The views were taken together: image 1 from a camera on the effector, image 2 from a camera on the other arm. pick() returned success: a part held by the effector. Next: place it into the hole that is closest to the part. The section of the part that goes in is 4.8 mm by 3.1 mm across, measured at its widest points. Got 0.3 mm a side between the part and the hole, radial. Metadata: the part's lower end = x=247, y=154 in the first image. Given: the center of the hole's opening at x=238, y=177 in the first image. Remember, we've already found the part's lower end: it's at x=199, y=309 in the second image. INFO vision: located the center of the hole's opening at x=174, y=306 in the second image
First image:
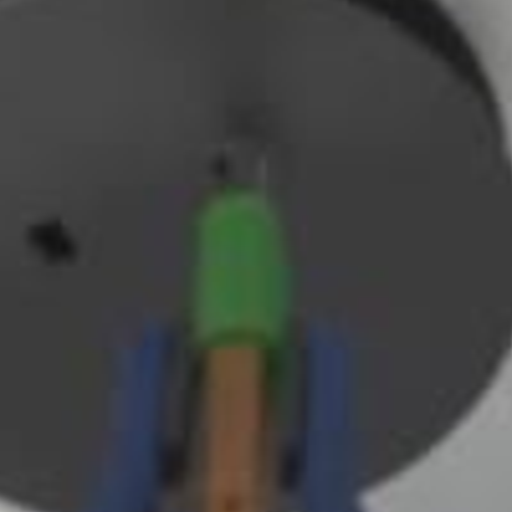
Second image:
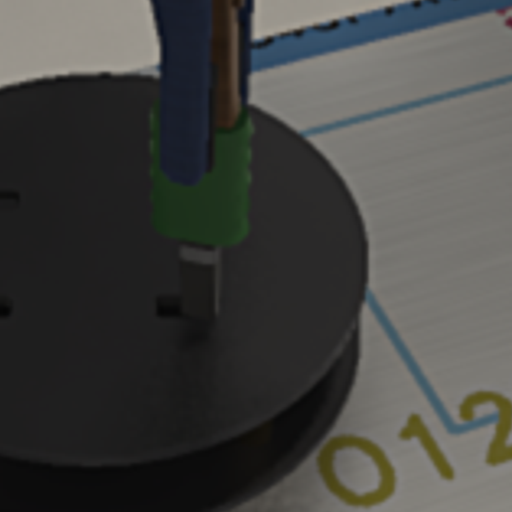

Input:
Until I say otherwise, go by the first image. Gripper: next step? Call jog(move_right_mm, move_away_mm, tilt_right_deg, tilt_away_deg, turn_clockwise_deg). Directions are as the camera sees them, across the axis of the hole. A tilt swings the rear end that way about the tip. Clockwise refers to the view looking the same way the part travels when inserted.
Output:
jog(-0.9, 4.0, 1, 0, -15)
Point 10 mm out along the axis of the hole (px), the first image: x=239, y=236
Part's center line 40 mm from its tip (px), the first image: x=240, y=445
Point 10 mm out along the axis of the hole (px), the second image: x=173, y=253
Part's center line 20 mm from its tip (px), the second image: x=200, y=195
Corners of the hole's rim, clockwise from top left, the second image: x=154, y=296, x=194, y=296, x=195, y=316, x=154, y=316
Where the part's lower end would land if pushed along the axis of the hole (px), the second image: x=199, y=319
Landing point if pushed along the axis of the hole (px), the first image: x=246, y=144
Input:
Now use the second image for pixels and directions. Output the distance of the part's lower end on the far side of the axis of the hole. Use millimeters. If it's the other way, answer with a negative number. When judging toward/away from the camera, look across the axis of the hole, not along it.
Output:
-2
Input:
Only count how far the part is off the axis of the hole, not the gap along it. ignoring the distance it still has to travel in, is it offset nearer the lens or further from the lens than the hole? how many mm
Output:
nearer the lens, 2 mm
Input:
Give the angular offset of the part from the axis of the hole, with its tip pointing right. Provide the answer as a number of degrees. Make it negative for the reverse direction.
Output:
0
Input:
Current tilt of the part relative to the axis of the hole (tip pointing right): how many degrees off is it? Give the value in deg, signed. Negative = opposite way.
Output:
0
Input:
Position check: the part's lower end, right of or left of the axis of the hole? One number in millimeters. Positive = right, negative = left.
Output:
+3
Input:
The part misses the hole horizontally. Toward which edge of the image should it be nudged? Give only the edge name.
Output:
left
